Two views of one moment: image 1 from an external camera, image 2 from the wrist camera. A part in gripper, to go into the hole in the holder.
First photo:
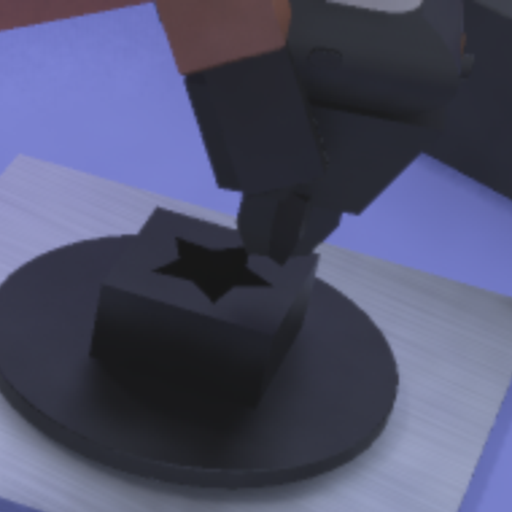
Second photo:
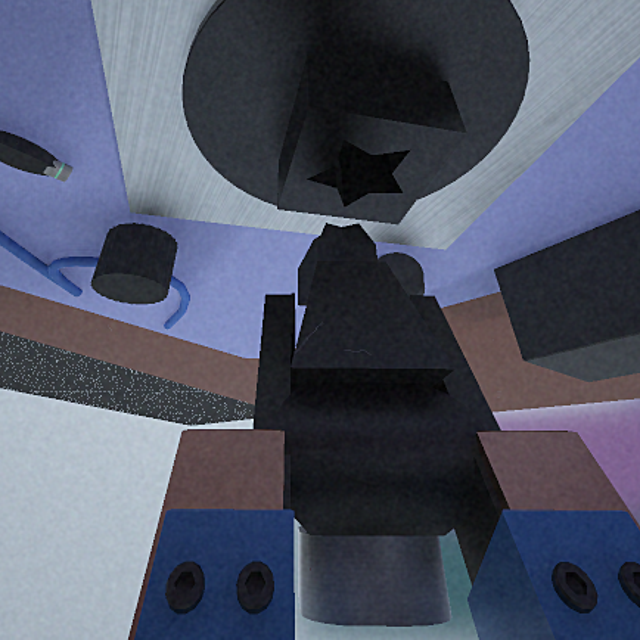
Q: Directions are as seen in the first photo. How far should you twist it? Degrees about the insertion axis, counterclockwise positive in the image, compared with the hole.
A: -11.1
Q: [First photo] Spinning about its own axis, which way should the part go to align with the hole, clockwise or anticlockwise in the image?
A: It should go clockwise.
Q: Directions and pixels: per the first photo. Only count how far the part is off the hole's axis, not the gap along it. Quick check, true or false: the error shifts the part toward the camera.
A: True
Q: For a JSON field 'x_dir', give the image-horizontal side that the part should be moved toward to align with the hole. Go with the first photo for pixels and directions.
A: left
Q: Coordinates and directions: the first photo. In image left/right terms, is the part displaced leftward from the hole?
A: No
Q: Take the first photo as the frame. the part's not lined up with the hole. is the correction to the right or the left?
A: to the left
